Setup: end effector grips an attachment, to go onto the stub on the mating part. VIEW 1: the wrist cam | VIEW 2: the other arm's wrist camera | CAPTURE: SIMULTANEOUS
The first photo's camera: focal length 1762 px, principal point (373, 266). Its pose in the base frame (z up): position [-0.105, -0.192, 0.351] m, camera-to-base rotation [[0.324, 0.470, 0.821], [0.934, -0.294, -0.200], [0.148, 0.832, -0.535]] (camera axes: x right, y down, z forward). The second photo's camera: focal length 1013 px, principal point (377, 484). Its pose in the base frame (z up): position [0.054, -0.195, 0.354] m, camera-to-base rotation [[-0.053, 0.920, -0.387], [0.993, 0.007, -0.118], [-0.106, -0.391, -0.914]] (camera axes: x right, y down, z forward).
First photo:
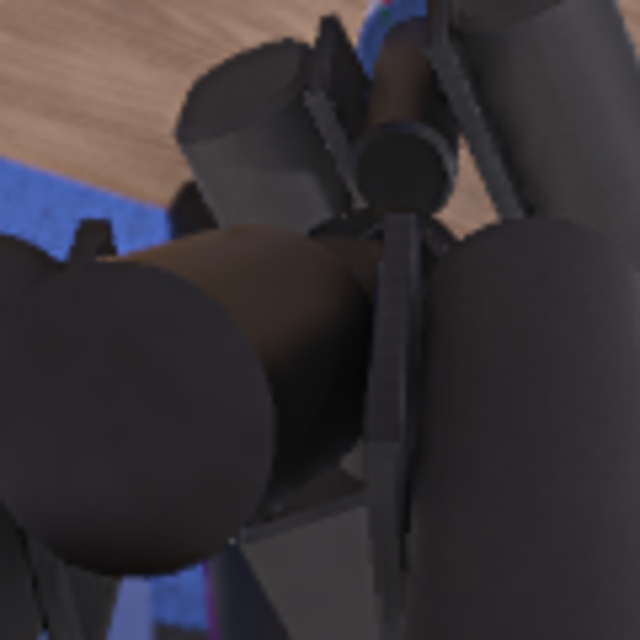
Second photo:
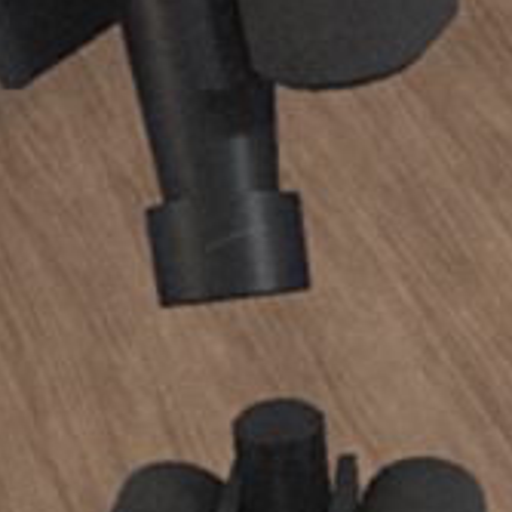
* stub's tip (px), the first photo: (401, 176)
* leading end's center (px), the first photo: (392, 291)
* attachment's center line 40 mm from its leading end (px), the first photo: (196, 385)
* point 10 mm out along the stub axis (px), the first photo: (392, 219)
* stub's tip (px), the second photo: (277, 414)
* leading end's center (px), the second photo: (236, 299)
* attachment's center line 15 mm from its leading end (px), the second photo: (210, 118)
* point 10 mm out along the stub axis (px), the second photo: (266, 316)
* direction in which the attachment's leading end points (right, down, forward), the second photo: [0.12, 0.98, 0.19]
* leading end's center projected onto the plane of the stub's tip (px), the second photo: (253, 435)
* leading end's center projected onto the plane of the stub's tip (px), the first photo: (403, 228)

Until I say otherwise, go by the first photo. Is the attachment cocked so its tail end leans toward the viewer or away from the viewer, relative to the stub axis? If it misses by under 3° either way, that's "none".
toward

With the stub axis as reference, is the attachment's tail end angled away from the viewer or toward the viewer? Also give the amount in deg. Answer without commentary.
toward, 13°

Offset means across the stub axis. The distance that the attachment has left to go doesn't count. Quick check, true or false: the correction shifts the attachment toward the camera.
True

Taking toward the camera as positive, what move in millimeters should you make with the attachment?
4 mm

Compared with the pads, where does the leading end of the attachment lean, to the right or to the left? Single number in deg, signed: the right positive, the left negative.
11

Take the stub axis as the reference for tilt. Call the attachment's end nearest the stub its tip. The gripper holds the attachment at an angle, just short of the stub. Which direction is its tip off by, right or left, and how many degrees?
Right, 14 degrees

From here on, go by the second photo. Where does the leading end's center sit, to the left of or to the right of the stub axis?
left

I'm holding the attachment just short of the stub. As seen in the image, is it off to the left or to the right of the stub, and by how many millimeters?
To the left, 2 mm
